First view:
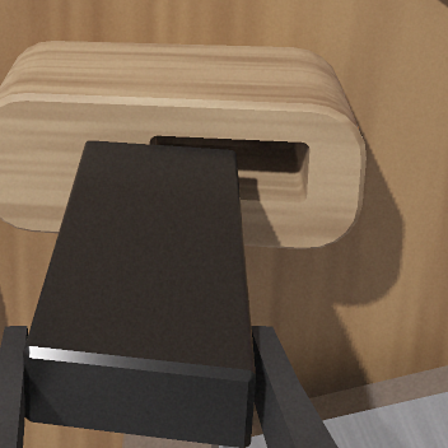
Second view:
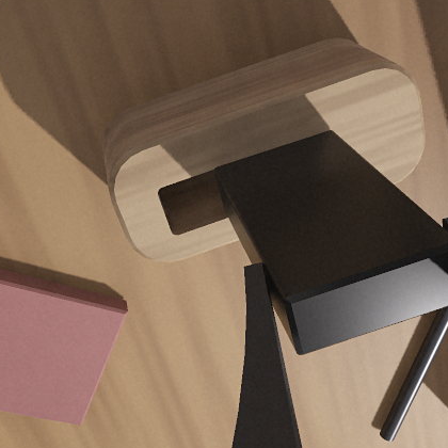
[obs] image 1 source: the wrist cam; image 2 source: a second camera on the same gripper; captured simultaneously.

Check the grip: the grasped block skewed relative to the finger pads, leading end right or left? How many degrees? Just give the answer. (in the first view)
9° right

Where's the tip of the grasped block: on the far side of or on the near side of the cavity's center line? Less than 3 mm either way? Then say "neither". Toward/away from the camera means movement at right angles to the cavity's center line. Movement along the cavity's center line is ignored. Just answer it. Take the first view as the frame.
neither

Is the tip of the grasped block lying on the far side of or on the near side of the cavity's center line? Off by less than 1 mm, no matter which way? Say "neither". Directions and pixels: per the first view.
neither

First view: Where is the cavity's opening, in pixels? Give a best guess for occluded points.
[227, 169]

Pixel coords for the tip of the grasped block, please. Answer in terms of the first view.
[159, 170]

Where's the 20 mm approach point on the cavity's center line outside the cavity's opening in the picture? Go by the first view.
[232, 248]

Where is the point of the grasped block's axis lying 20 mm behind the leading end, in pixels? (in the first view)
[151, 248]

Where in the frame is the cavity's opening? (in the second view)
[225, 192]

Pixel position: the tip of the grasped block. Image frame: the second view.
[277, 170]

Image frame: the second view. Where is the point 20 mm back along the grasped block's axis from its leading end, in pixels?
[312, 216]

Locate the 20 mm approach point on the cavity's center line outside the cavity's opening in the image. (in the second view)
[251, 241]

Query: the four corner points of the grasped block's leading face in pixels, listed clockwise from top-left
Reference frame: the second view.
[216, 169], [329, 132], [336, 172], [227, 207]

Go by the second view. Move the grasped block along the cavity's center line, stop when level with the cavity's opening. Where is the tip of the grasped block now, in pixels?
[277, 170]

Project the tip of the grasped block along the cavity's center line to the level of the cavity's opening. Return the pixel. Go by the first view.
[159, 170]
